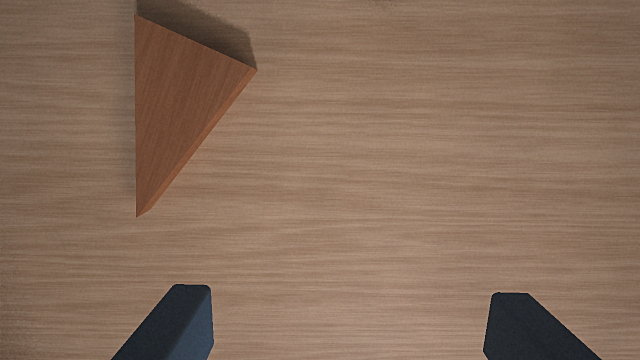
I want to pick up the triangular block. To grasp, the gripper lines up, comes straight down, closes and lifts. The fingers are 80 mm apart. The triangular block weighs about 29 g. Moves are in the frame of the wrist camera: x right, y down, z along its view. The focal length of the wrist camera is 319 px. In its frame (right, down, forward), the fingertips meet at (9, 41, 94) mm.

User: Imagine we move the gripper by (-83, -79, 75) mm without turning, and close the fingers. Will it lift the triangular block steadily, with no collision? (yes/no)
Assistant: yes

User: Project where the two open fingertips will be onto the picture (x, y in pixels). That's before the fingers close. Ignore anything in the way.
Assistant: (103, 105) and (254, 108)

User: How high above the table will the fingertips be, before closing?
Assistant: 12 mm
